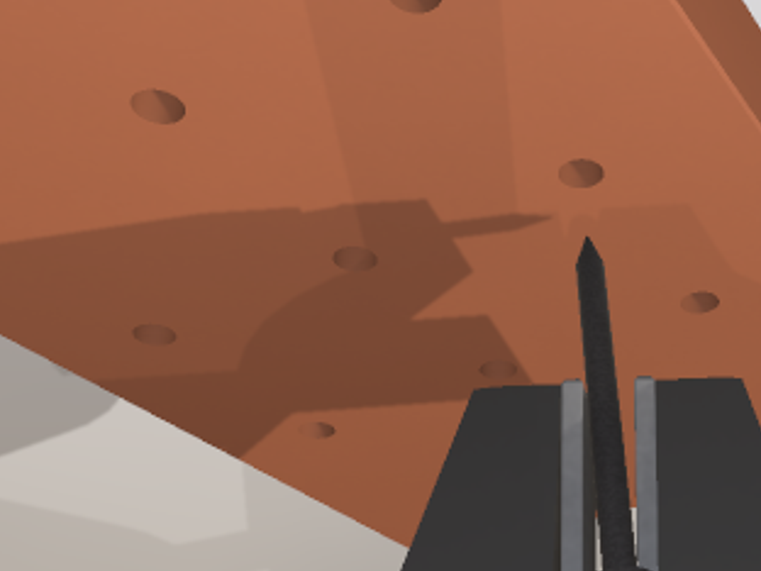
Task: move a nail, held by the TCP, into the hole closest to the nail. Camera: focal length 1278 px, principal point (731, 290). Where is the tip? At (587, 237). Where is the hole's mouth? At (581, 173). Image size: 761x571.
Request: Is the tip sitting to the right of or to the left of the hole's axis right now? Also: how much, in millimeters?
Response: right, 0.3 mm

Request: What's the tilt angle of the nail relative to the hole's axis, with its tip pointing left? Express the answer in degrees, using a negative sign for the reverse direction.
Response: +2

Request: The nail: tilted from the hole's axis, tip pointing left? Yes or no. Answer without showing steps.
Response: yes

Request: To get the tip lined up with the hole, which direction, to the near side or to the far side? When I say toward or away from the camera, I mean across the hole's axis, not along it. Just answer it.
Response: near side

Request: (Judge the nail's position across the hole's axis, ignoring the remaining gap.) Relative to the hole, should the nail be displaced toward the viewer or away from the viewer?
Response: Toward the viewer

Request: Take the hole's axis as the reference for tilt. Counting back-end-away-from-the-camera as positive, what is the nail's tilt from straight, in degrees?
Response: -12 degrees

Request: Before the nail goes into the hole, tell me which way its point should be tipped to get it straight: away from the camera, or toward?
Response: Toward

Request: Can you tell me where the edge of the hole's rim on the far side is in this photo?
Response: (581, 188)

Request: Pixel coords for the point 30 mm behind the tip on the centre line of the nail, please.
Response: (612, 495)

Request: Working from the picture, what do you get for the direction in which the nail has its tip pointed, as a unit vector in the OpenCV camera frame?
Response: [-0.14, -0.70, 0.70]

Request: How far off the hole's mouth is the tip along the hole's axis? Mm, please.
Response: 3.5 mm

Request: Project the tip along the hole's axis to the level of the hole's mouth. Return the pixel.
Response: (586, 208)
